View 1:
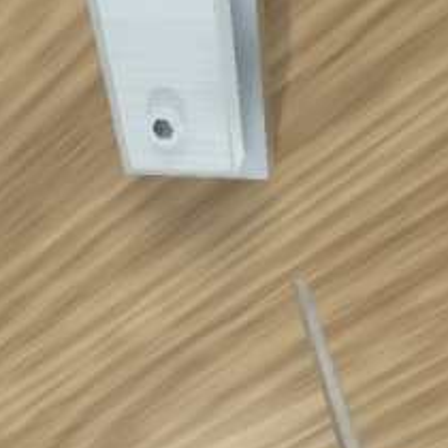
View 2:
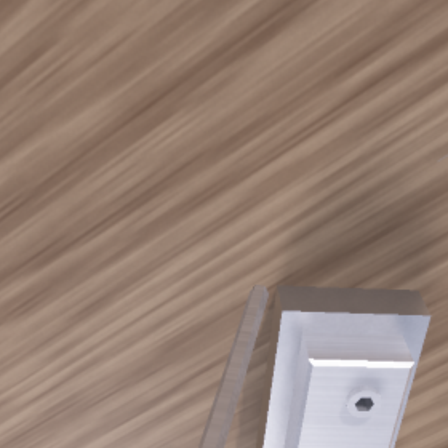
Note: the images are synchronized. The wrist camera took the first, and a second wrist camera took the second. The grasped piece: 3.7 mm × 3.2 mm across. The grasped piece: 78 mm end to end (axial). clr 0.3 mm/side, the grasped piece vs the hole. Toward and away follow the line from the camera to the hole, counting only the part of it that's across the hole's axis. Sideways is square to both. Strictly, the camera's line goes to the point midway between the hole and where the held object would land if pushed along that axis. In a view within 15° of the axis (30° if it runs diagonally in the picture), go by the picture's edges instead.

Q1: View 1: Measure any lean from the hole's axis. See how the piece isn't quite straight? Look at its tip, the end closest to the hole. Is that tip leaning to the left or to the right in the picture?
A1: Left
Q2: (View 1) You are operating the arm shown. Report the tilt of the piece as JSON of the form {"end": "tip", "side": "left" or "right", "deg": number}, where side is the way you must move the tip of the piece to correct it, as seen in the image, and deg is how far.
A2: {"end": "tip", "side": "right", "deg": 12}
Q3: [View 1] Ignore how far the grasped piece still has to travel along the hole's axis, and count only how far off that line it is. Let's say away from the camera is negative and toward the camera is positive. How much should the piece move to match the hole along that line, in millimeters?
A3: +17 mm
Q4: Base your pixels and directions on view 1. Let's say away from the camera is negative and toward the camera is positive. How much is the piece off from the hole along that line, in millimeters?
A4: -17 mm
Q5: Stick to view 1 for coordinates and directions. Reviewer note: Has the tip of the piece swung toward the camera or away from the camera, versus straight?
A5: The tip has swung 7° away from the camera.
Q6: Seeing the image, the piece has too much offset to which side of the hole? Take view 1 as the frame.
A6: The right
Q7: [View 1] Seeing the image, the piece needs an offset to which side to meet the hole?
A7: The left
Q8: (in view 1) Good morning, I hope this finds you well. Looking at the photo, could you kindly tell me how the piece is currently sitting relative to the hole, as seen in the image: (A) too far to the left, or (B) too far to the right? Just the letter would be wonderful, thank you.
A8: B
